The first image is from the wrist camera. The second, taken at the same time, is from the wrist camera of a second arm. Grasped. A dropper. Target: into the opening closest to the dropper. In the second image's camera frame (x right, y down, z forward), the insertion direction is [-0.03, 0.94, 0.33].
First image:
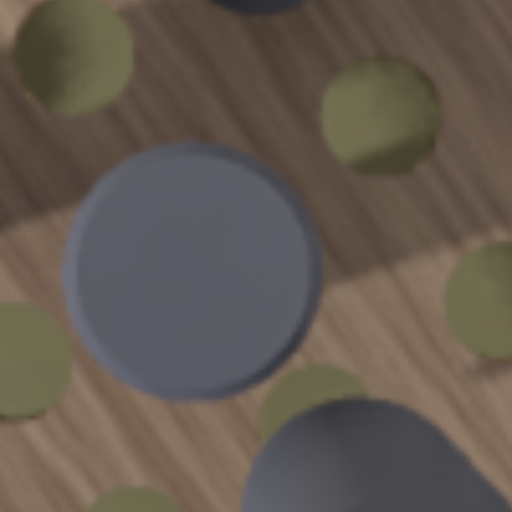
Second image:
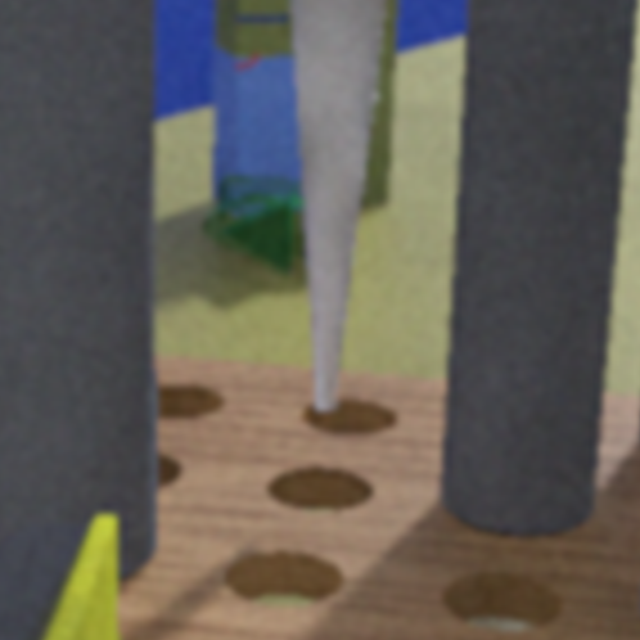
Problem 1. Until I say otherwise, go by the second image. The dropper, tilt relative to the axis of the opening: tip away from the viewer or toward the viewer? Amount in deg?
0 degrees
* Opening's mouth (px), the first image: [319, 424]
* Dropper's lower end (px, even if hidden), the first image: [322, 434]
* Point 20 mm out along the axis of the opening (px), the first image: [329, 447]
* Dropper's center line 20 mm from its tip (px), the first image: [333, 459]
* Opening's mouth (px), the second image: [320, 489]
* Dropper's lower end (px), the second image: [325, 407]
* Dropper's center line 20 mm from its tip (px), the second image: [330, 246]
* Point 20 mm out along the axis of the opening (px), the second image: [325, 334]
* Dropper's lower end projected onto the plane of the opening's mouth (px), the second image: [322, 488]
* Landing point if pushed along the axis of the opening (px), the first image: [316, 422]
